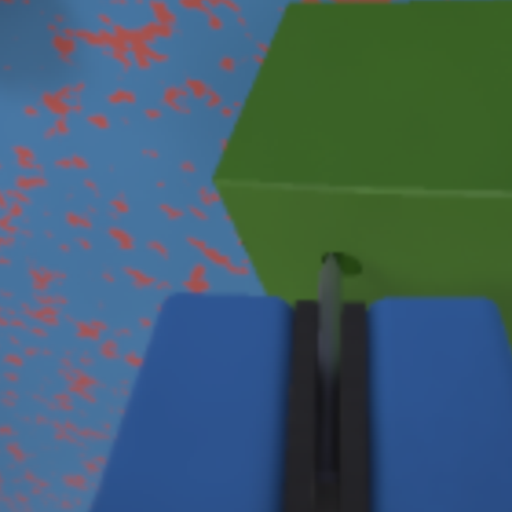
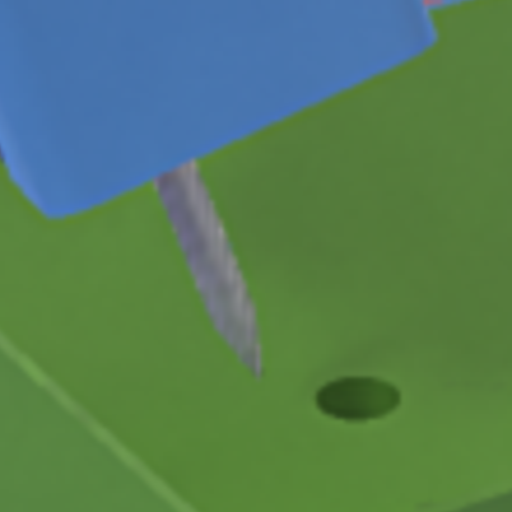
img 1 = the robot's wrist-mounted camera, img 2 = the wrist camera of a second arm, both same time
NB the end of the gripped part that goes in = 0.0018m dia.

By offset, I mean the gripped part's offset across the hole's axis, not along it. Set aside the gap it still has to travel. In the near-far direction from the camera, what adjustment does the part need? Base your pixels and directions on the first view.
Move it farther from the camera.

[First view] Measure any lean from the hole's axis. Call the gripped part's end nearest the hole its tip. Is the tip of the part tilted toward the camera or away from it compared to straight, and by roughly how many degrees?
Away from the camera, 19°

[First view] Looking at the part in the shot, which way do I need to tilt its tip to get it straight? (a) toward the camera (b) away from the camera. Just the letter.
a

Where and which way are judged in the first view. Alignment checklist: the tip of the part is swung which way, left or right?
left

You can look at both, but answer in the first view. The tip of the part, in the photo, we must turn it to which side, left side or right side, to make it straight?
right

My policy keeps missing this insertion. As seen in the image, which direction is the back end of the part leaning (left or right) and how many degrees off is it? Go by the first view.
Right, 11 degrees

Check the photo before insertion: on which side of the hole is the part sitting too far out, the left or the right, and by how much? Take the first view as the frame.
The left, 1.1 mm
